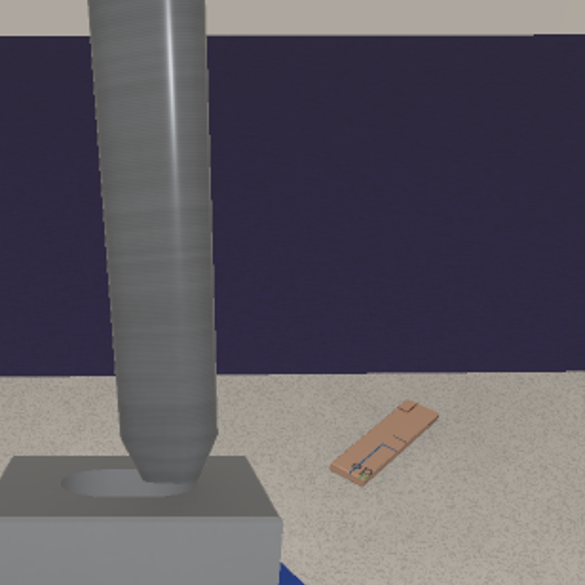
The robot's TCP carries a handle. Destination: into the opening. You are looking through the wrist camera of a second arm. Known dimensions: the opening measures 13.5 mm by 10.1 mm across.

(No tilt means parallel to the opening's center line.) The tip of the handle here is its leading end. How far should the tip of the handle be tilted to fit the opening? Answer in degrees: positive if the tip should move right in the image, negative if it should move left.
-4°

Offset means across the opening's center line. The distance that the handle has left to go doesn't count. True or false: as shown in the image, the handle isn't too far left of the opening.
True

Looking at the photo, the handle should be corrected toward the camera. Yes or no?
No

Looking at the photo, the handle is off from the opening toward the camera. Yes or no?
Yes

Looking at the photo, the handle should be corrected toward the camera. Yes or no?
No
